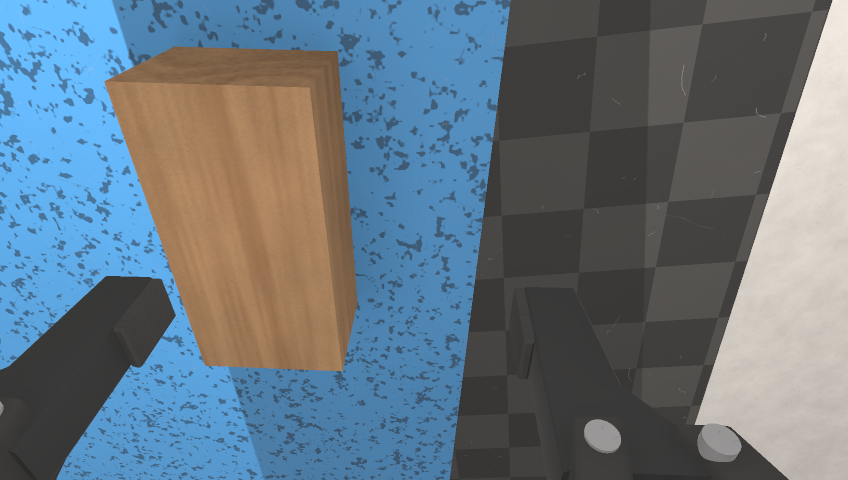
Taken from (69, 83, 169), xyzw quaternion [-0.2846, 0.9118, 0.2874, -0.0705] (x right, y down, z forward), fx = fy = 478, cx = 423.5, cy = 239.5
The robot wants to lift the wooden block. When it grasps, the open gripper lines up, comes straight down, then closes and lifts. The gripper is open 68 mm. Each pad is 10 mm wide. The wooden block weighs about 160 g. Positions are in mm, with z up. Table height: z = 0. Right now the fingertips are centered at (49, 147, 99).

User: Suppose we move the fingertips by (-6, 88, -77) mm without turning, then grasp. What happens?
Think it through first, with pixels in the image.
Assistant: Open fingertips: (207, 311) and (366, 315)
Their height above the table: 22 mm
Way in: clear.
The fingers overlap it by 19 mm from their tips.
Width at the pads: 55 mm
Once gripped, the pads press on it head-on.
Weight: about 160 g
Center of mass: (265, 222), 45 mm horizontally from the middle of where it's gripped
The pads can hold that.
Answer: It's held firmly, and lifts cleanly.

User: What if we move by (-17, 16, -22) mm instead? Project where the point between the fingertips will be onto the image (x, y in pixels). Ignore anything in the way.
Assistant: (381, 311)

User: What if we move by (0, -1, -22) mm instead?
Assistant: (357, 236)

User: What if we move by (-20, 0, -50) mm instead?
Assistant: (430, 218)

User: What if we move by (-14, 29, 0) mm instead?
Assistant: (333, 403)
